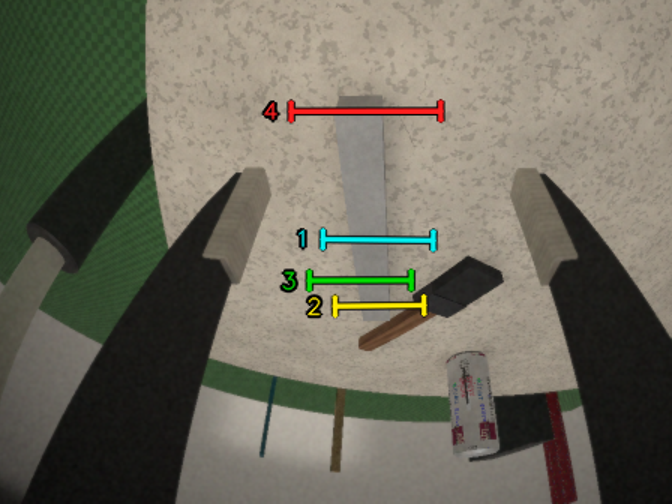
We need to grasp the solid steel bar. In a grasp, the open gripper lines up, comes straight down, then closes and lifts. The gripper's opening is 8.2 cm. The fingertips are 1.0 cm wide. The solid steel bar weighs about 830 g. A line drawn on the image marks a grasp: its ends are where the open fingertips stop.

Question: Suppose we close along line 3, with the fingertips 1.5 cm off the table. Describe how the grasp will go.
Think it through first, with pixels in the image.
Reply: Open fingertips: (309, 280) and (411, 280)
Way in: clear.
The fingers overlap it by 0.5 cm from their tips.
Width at the pads: 2.5 cm
Once gripped, the pads press on it about 5° from head-on.
Weight: about 830 g
Center of mass: (370, 238), 4.6 cm horizontally from the middle of where it's gripped
That's more twist than the pads can resist.
Answer: It swings in the fingers, since they grip too far from its center of mass.
